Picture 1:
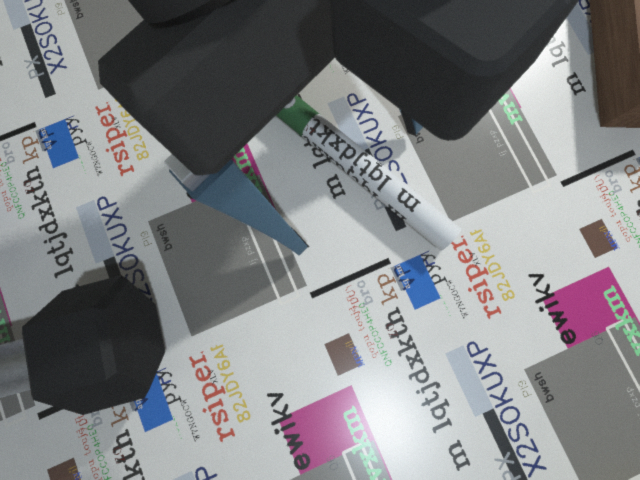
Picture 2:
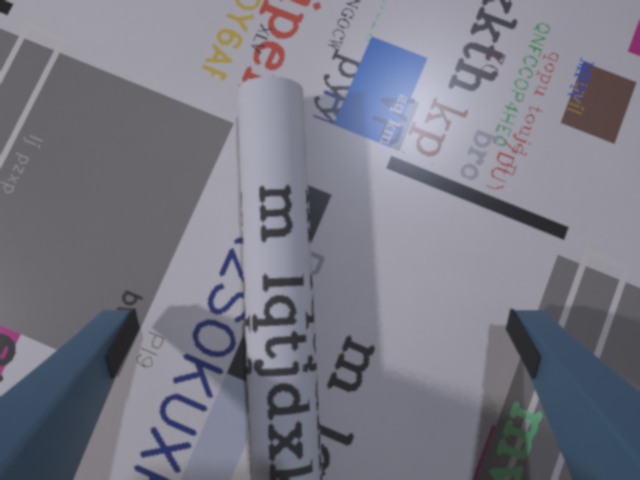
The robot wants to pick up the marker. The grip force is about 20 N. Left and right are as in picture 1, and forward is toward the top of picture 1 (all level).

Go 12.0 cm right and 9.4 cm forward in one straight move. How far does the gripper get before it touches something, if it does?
About 4.6 cm
